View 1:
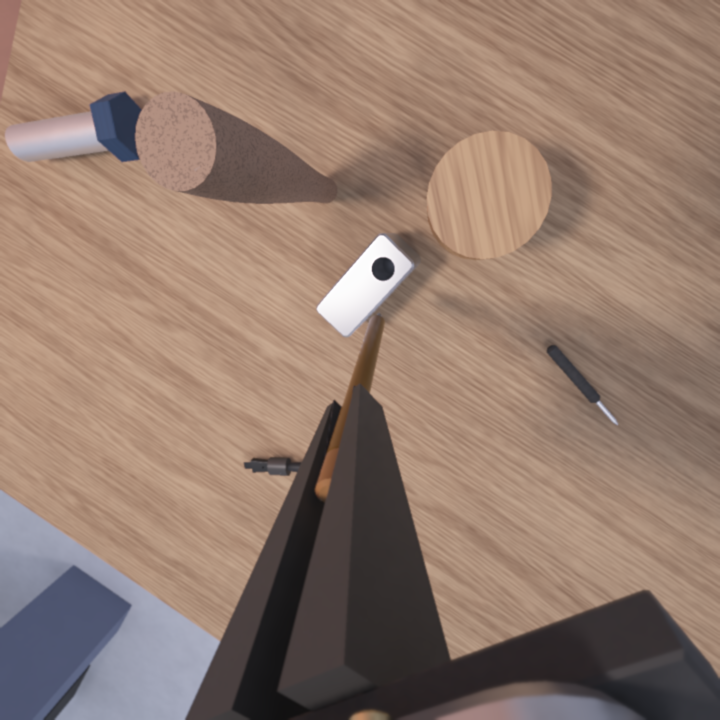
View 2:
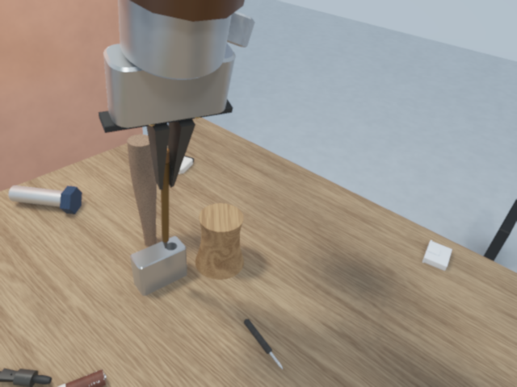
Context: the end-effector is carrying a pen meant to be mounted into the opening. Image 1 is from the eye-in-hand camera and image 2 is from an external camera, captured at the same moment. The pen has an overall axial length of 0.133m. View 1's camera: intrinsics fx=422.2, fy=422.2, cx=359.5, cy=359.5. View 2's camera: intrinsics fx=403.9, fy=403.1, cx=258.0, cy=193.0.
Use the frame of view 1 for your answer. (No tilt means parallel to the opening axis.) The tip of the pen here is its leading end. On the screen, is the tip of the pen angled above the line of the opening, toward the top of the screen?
Yes
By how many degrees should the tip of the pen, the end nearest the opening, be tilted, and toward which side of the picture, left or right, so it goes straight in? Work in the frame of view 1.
5° to the right
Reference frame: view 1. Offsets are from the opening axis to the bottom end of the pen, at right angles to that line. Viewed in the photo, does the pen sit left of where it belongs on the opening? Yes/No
No
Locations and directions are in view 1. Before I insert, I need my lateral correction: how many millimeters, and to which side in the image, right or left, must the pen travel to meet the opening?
1 mm, left
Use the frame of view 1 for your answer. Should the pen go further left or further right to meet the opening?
left
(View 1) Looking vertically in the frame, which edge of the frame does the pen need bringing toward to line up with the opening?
The top edge
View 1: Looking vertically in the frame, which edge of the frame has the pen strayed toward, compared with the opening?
The bottom edge
